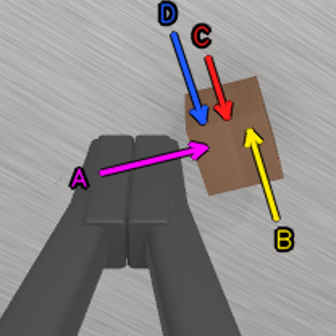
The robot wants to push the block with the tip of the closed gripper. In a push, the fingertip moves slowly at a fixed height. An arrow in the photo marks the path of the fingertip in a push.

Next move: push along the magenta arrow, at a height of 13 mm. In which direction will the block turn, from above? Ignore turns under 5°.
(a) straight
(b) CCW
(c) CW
a
